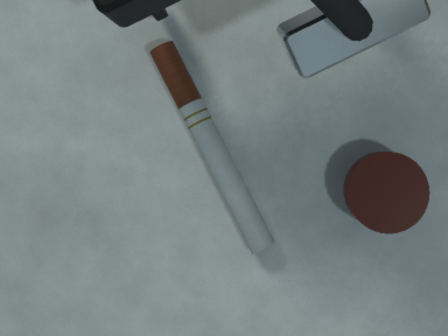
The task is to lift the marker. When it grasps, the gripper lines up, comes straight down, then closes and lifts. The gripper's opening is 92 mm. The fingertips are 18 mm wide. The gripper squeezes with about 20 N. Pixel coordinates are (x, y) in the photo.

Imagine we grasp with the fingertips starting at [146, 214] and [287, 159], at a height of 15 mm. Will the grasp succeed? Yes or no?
No
